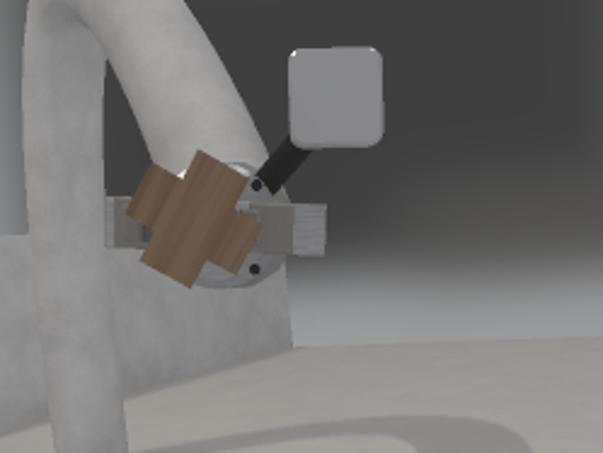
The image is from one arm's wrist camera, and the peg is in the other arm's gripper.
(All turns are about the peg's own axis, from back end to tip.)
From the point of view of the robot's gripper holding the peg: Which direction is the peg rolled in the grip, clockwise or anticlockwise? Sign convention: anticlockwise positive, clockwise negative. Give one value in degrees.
27
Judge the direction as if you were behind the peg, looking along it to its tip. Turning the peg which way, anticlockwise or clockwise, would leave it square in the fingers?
Clockwise
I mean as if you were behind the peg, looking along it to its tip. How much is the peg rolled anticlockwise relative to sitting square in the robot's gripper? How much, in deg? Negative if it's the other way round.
27
